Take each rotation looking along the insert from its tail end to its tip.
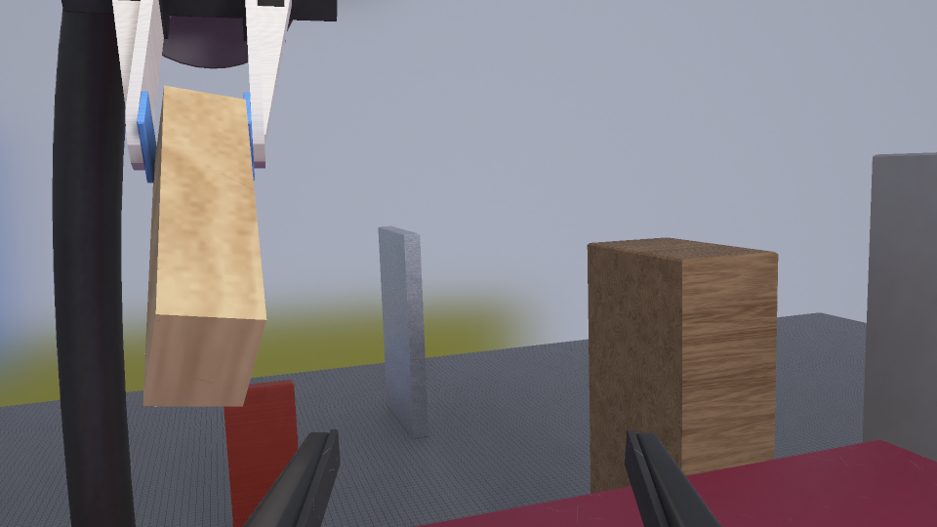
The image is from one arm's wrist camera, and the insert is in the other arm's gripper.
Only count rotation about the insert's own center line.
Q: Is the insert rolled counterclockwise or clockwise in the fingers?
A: counterclockwise

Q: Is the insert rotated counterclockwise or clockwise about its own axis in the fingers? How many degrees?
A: counterclockwise, 12°
